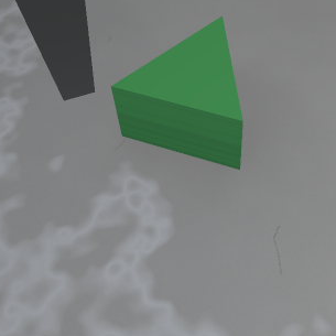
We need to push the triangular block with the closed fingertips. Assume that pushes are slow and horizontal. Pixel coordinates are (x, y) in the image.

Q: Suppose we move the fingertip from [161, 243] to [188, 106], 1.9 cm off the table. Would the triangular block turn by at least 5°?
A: No

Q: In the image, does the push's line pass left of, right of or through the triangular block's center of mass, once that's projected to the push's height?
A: Through it

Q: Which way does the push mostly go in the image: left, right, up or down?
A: up
